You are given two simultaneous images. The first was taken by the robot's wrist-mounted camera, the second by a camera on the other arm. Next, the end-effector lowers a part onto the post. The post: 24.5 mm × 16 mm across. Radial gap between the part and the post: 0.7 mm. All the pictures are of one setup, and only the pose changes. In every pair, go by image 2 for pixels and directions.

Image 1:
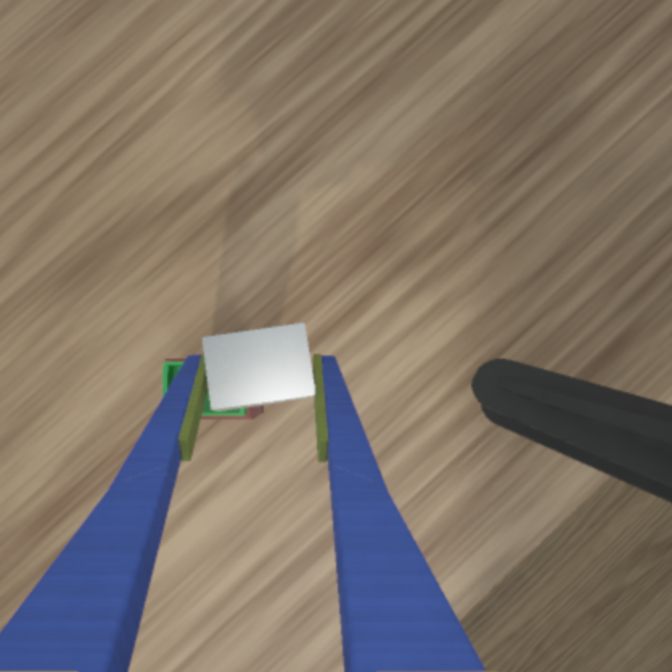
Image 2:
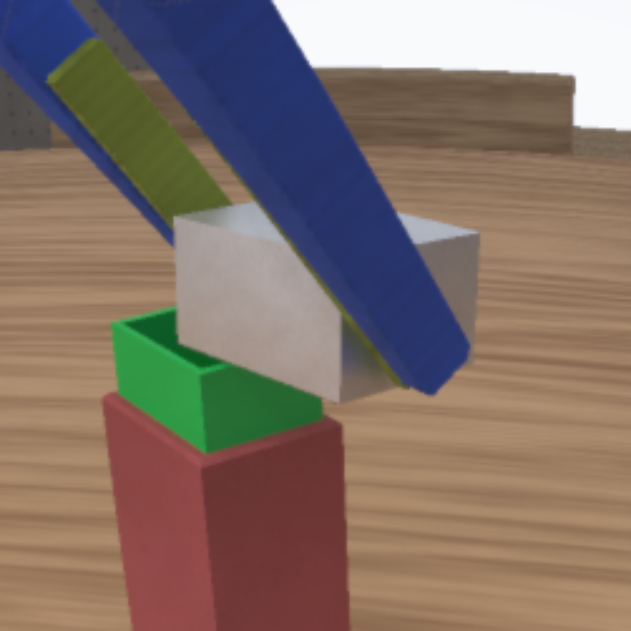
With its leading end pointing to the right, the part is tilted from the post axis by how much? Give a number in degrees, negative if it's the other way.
-2
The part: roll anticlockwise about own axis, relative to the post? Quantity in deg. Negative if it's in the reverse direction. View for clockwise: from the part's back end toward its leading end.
8
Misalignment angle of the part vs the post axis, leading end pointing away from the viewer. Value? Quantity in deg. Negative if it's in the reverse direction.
-2
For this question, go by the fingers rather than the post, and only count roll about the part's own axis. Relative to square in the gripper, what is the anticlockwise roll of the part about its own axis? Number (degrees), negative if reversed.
8
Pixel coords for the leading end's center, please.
(322, 354)
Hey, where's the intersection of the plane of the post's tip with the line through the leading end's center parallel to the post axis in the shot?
(322, 360)

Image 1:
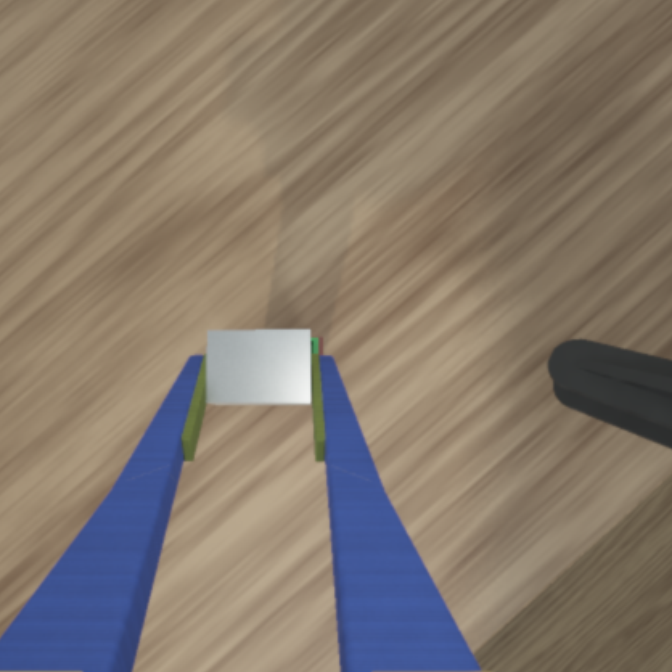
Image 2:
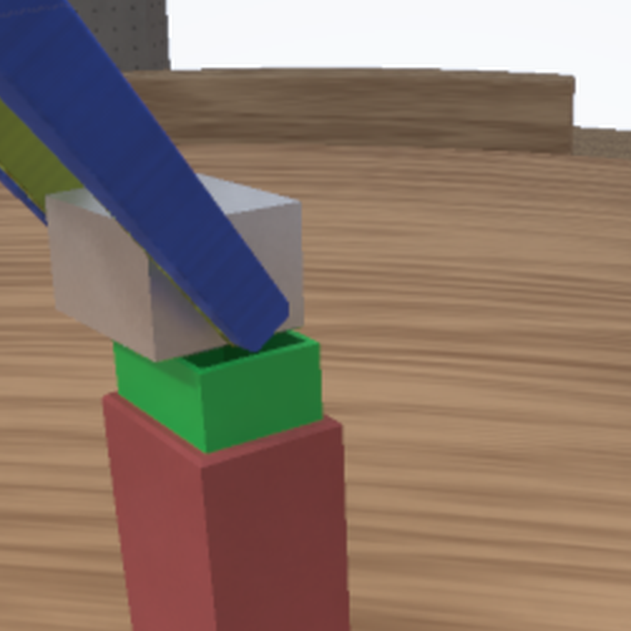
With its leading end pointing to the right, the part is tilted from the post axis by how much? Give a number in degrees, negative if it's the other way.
-1
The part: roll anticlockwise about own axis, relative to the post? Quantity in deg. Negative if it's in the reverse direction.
1
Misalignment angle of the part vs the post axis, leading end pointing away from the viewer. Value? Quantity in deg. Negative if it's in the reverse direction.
-1
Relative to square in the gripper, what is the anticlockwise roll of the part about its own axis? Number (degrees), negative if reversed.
0
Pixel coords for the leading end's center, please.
(174, 318)
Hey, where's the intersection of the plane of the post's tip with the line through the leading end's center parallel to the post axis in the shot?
(175, 328)

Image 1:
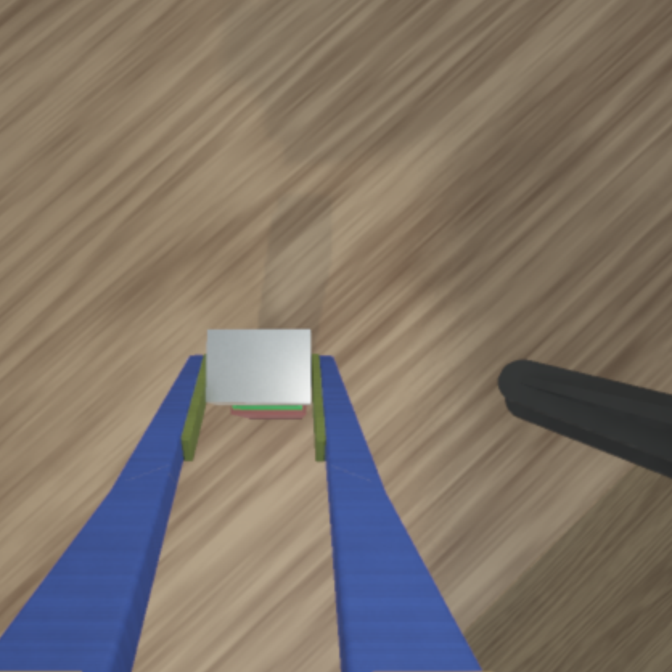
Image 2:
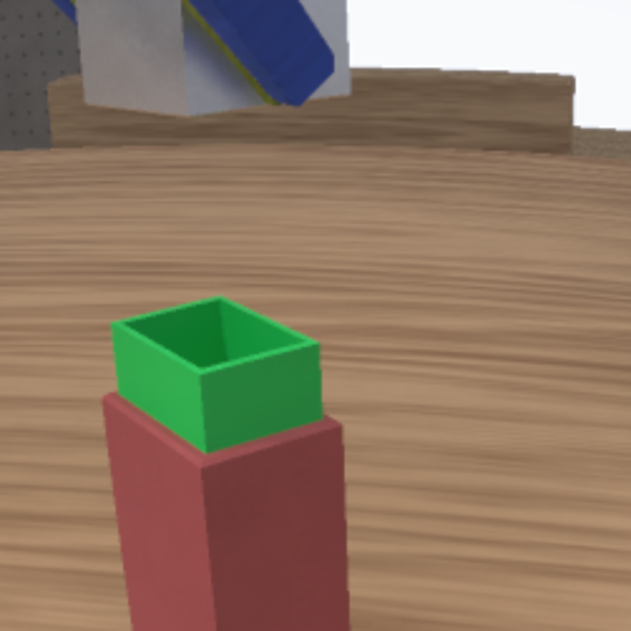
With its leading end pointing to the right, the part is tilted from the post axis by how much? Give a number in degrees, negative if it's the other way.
1
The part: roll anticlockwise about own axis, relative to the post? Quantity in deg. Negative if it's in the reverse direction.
0
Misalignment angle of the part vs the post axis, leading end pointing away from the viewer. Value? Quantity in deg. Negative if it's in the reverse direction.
-3
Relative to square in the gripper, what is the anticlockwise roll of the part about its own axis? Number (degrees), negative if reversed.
0
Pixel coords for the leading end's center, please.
(211, 99)
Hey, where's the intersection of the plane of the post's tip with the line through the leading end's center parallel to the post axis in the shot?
(225, 328)
